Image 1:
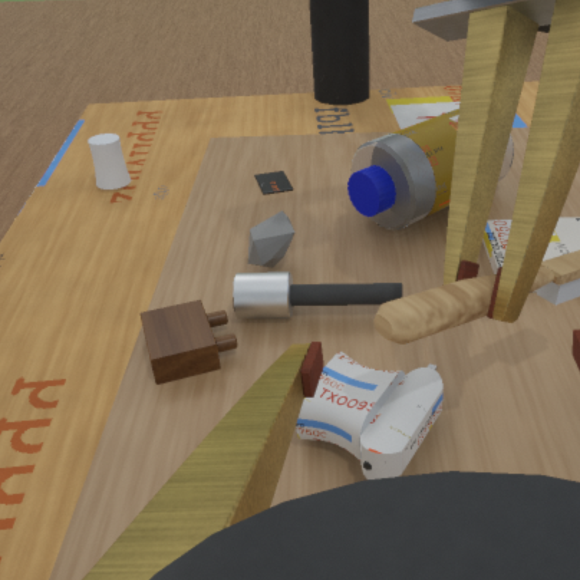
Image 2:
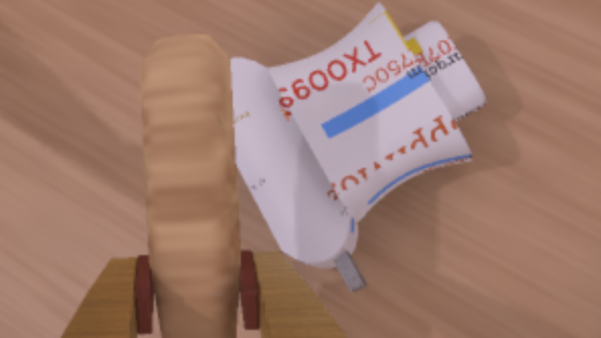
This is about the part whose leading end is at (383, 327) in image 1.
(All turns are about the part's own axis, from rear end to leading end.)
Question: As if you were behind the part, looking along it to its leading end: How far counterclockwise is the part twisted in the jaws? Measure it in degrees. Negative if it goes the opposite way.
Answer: 17

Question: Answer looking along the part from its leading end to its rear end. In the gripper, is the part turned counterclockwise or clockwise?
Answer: clockwise

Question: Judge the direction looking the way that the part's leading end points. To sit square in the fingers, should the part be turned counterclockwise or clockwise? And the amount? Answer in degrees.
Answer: 17° clockwise

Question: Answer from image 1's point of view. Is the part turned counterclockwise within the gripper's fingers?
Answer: no
